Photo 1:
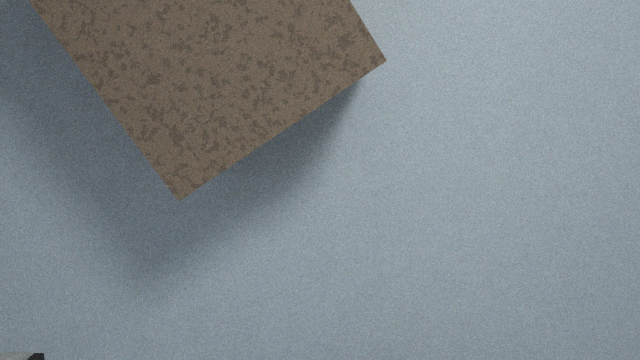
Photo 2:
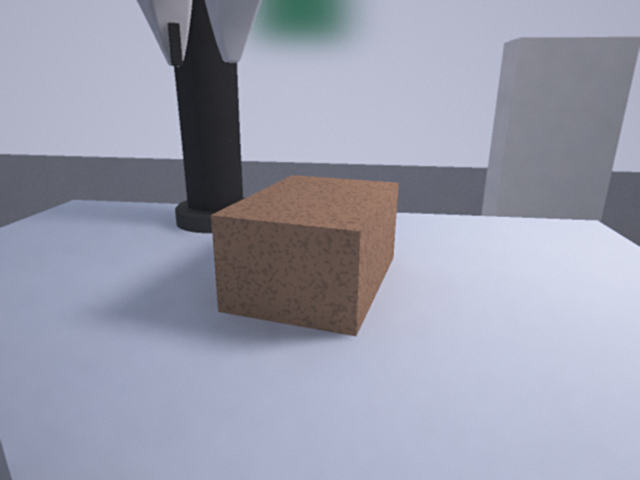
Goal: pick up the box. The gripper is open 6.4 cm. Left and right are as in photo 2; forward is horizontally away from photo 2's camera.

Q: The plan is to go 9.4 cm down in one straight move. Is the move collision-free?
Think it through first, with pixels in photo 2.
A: Path of the gripper's tip: (200, 64) to (213, 241)
Height above the table: 15.8 cm to 6.4 cm
Nothing is in the way.
Answer: Yes
